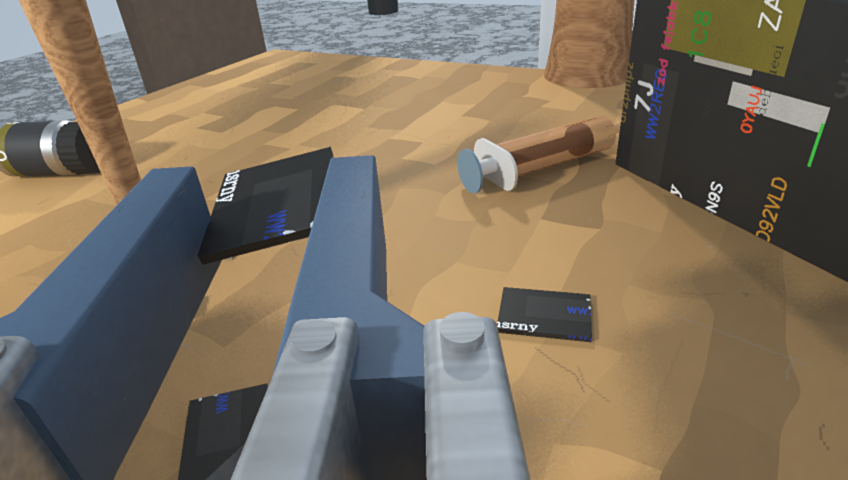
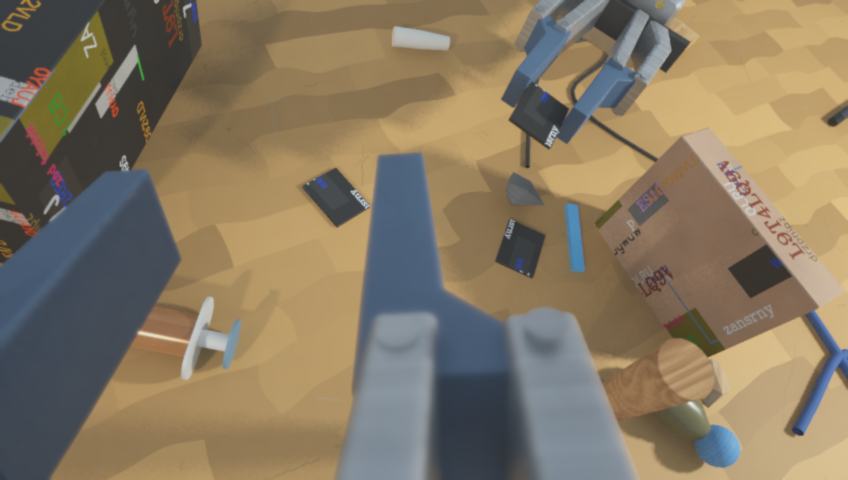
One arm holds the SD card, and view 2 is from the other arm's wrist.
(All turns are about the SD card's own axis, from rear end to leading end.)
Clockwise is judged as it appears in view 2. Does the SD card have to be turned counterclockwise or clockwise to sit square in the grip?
counterclockwise
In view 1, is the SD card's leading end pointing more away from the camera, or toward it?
away
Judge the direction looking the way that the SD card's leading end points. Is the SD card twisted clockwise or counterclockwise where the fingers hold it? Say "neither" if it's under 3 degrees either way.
counterclockwise
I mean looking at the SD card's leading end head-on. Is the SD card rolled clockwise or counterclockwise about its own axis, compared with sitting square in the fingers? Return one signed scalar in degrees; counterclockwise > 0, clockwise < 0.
-9
